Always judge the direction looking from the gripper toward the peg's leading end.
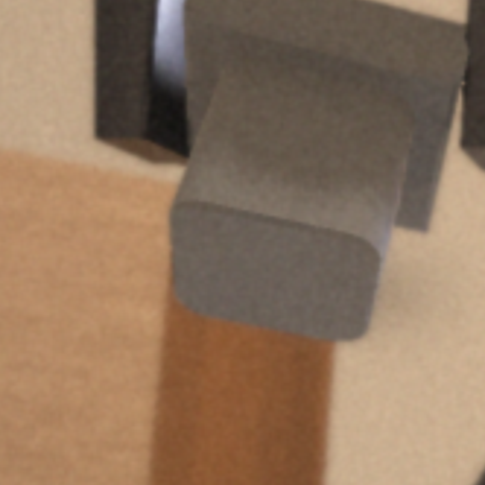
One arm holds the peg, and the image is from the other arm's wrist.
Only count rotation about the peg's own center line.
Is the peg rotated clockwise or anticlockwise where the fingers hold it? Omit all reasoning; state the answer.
anticlockwise

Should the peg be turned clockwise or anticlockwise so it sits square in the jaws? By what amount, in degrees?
clockwise, 19°
